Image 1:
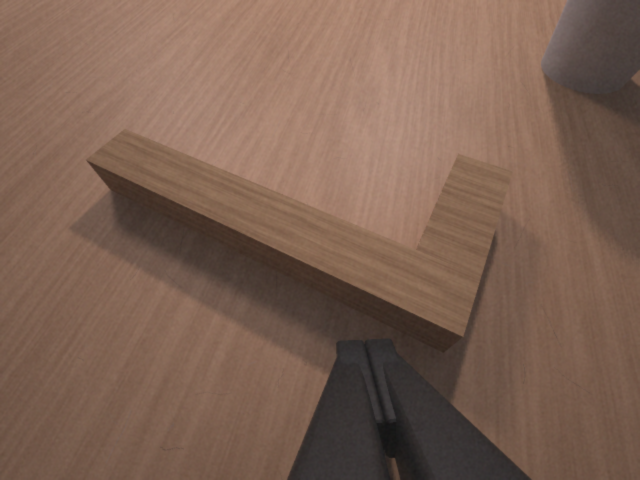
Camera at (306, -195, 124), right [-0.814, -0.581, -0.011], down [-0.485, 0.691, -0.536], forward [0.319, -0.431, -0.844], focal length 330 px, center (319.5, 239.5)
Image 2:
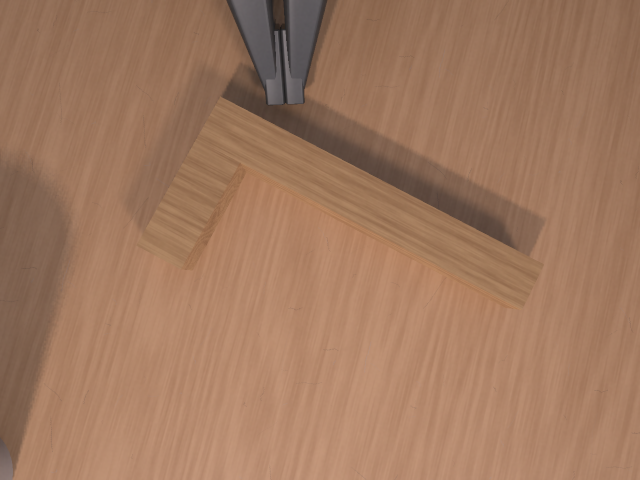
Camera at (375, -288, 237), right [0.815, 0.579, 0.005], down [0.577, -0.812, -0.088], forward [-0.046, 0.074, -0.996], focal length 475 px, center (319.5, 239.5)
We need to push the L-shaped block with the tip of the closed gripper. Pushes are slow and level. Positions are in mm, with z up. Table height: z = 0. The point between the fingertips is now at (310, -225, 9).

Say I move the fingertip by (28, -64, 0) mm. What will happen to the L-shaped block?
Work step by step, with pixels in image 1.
The push goes from (363, 354) to (385, 197).
In image 1, it goes mostly up.
The center of mass is at (311, 224).
The push's line passes right of the center of mass.
Pushing up, right of the center of mass, turns it counterclockwise.
Answer: It slides, and turns counterclockwise by about 30° (seen from above).
